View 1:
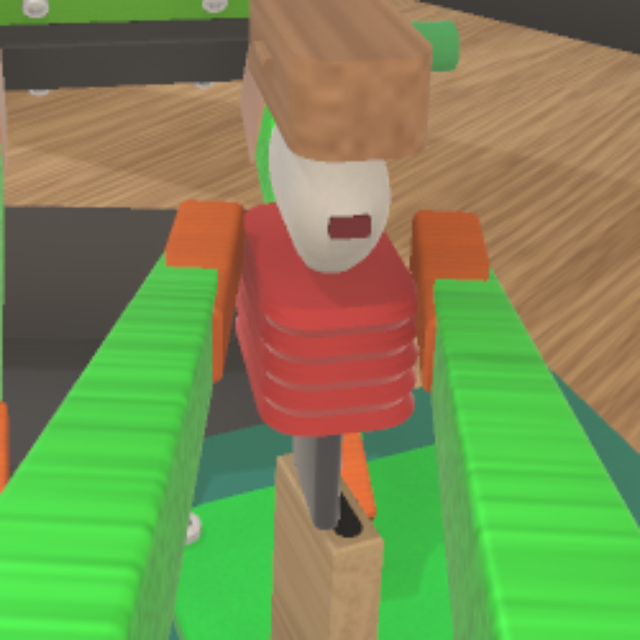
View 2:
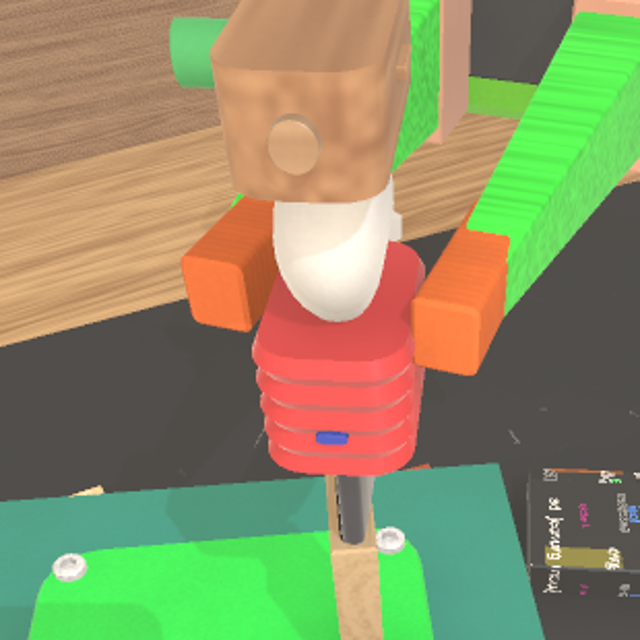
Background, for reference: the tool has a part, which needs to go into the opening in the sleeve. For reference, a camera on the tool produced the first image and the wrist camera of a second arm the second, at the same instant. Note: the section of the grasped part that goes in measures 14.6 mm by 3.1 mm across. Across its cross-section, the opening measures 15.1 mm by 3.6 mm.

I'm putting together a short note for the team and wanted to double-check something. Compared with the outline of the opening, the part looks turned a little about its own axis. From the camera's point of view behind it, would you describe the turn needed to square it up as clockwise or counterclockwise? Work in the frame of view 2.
Counterclockwise

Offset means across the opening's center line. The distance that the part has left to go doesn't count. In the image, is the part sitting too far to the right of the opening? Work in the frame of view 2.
Yes

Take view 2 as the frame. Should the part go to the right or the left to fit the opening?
It should go to the left.

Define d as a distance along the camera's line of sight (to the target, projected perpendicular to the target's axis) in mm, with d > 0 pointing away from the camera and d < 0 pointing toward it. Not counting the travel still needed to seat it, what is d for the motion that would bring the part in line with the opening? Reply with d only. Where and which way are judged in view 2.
1.1

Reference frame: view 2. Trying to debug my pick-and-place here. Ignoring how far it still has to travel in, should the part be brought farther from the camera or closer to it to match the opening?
Farther

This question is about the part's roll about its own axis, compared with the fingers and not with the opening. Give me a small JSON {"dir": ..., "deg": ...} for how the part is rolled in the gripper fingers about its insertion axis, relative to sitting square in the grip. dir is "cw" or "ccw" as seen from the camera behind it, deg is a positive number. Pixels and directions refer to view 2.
{"dir": "ccw", "deg": 14}
